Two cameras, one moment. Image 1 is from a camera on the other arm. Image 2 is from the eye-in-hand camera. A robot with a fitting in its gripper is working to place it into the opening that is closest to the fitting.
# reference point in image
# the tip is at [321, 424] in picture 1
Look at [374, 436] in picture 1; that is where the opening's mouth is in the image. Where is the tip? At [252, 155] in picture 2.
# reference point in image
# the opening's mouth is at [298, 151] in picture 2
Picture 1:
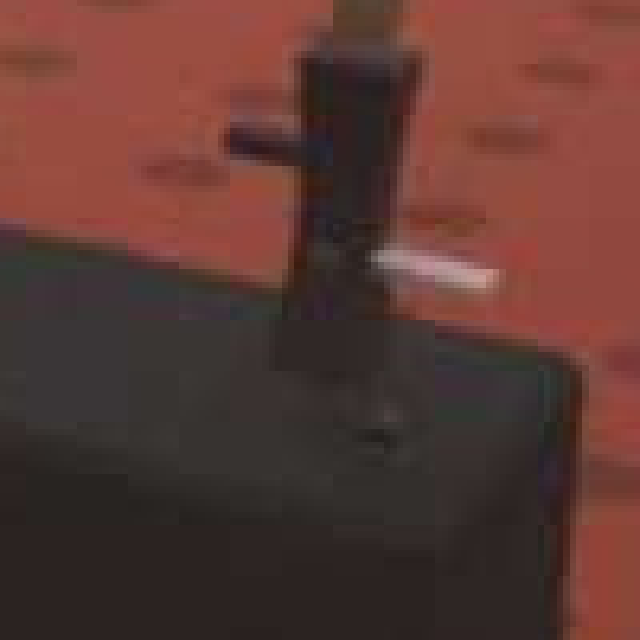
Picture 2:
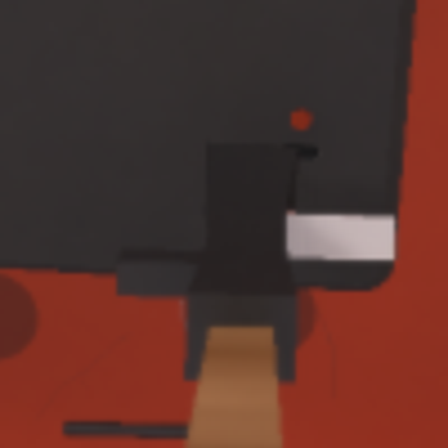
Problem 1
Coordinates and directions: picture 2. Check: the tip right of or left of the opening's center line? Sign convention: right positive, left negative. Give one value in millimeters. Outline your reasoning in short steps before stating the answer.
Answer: Tip at [252, 155], opening at [298, 151]
Gap along the axis ≈ 0.2 mm
Pushed straight in, it lands at [252, 154]
Its miss has a component of 45.6 px left
Scale that way ≈ 9.91 px/mm
Offset = 45.6 / 9.91 = 4.6 mm
Final answer: -4.6
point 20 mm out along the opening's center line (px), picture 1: [392, 211]
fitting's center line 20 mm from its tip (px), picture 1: [345, 202]
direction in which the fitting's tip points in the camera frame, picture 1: [-0.09, 0.97, 0.21]
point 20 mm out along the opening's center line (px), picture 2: [292, 251]
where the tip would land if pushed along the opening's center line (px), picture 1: [321, 426]
